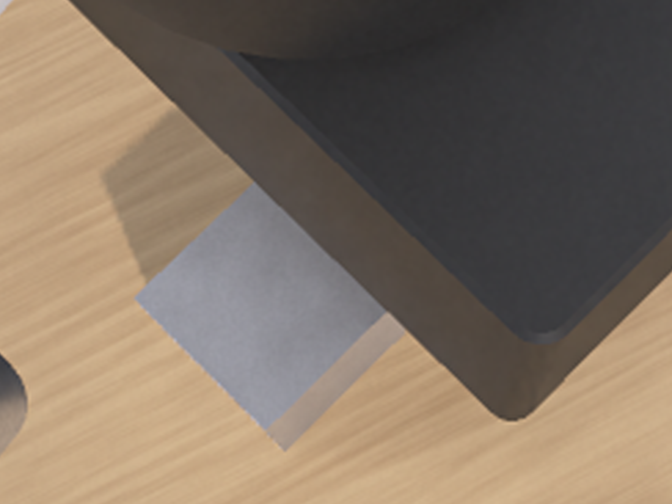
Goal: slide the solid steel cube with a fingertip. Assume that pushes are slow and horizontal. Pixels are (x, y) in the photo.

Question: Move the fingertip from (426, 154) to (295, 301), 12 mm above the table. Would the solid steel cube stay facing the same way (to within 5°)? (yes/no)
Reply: yes
